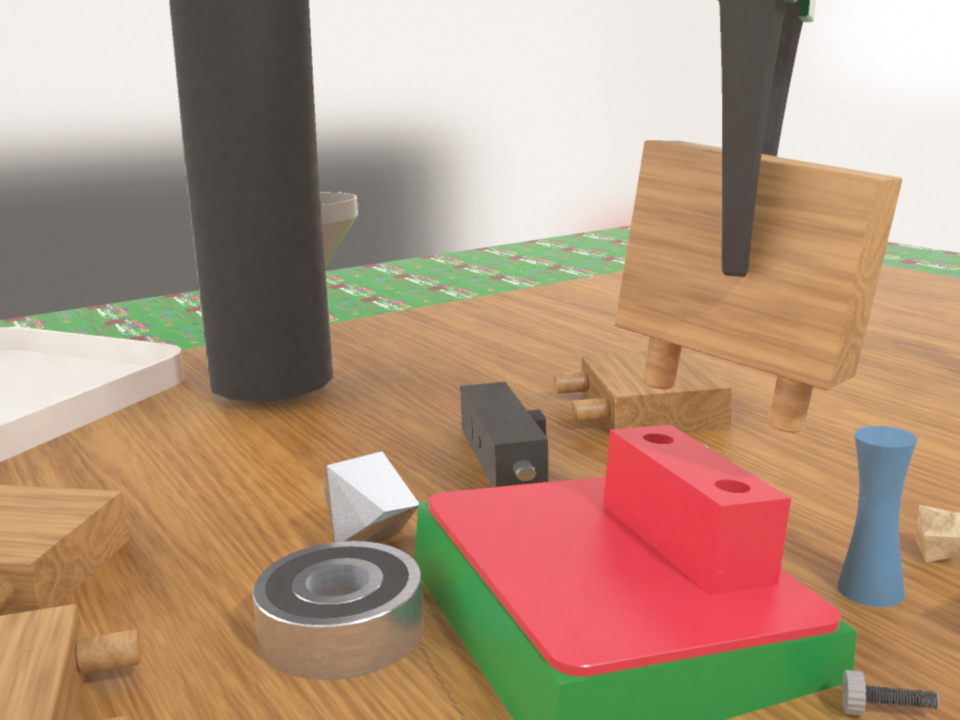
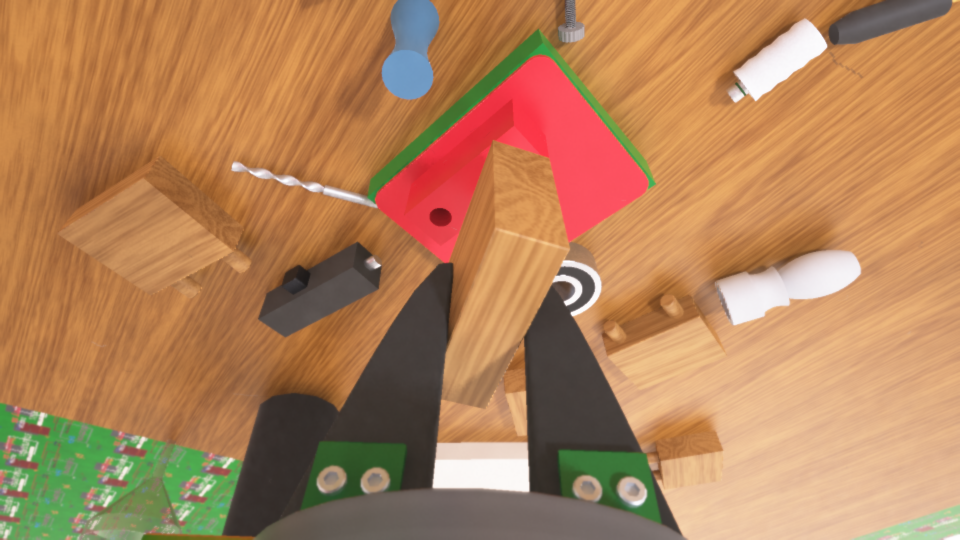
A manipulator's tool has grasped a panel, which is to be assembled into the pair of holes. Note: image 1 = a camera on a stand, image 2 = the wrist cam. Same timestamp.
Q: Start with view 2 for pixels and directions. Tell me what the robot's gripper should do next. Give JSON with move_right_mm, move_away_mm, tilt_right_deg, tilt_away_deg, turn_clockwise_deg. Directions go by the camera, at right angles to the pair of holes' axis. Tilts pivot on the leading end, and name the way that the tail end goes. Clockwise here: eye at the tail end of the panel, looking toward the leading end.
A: {"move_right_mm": -5.5, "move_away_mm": 5.7, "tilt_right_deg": -1, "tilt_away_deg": 4, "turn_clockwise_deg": 29}
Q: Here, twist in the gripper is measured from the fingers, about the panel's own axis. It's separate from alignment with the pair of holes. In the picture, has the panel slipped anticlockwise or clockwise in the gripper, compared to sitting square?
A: clockwise
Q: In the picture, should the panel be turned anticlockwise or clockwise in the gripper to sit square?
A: anticlockwise
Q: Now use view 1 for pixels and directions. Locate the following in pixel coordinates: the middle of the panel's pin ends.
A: [718, 404]
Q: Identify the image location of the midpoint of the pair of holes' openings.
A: [693, 461]
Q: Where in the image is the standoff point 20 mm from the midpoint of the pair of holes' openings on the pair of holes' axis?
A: [701, 389]
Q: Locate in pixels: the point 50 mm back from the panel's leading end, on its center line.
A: [757, 210]
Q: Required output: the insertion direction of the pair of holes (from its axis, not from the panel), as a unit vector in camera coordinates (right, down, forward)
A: [-0.06, 0.96, 0.27]
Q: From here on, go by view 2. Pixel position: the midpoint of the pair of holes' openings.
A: [474, 191]
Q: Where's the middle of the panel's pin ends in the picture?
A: [488, 206]
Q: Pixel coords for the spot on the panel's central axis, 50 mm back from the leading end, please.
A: [489, 299]
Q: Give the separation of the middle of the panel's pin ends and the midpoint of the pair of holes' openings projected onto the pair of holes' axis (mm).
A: 18.2 mm
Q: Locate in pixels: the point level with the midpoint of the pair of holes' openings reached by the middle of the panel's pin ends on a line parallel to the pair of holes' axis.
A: [489, 178]
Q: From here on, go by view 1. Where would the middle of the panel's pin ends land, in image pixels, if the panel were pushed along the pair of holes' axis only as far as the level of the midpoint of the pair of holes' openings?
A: [710, 471]
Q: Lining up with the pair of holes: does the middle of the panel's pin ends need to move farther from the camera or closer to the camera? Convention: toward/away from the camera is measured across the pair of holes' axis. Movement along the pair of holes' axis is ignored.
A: farther
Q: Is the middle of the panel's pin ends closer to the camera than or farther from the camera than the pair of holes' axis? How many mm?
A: closer, 6.3 mm
